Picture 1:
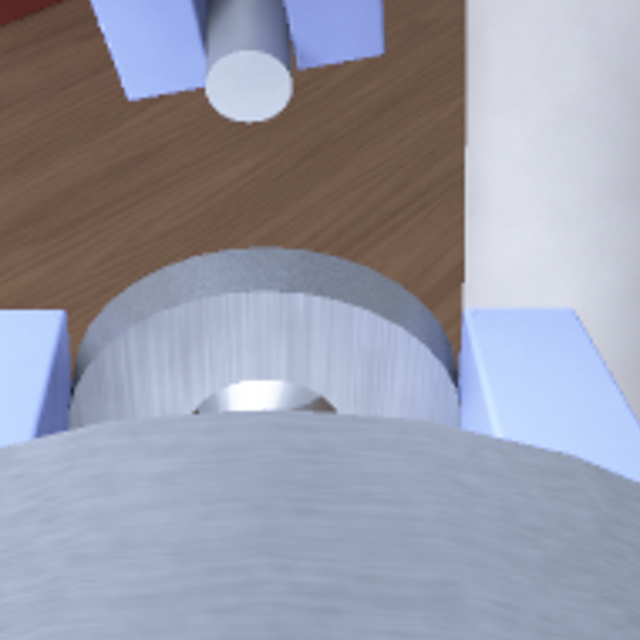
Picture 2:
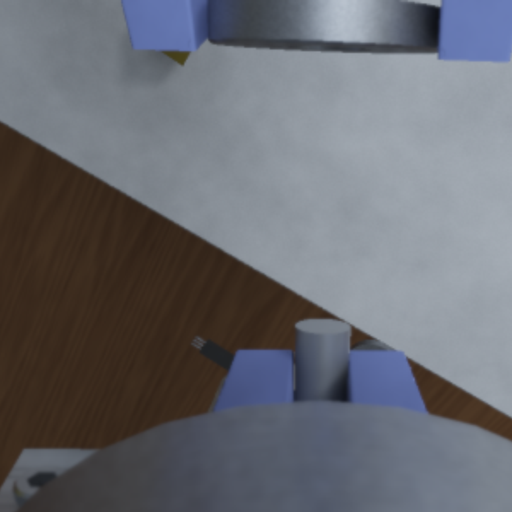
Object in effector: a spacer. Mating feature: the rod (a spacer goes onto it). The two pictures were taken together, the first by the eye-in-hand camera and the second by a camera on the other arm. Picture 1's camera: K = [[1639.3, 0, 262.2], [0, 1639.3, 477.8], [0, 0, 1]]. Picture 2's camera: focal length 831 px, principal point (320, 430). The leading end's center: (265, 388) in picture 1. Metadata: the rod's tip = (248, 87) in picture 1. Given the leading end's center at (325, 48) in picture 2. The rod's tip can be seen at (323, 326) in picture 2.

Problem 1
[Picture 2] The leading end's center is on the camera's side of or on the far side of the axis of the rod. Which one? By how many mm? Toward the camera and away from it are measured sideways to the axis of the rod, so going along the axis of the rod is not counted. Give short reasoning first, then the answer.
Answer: Picture 2: leading end at (325, 48), rod at (323, 326)
Picture 1: leading end at (265, 388), rod at (248, 87)
Let g be the gap along the axis, d the offset away from picture 2's camera, and s the offset to the right in picture 2
s ≈ -0.9 mm
In picture 2 it looks 32.8 mm out along the axis: 0.96 g + 0.27 d = 32.8
In picture 1 it looks 21.2 mm out along the axis: 0.6 g + 0.79 d + 0.15 s = 21.2
Solving: g = 33.8 mm, d = 1.3 mm
Answer: 1.3 mm to the far side
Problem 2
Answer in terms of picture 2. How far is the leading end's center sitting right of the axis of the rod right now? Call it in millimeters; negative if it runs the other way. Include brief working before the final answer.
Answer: Leading end at (325, 48), rod at (323, 326)
Gap along the axis ≈ 33.6 mm
Pushed straight on, it lands at (316, 322)
Its miss has a component of 6.7 px left
Scale that way ≈ 7.47 px/mm
Offset = 6.7 / 7.47 = 0.9 mm
Answer: -0.9
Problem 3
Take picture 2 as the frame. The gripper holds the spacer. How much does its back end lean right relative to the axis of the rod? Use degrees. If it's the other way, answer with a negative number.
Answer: 0
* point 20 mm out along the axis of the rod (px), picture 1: (248, 246)
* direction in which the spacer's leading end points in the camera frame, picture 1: [0.00, -0.77, 0.64]
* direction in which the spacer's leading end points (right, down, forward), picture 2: [-0.04, 0.92, 0.39]
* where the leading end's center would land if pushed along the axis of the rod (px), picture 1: (262, 100)
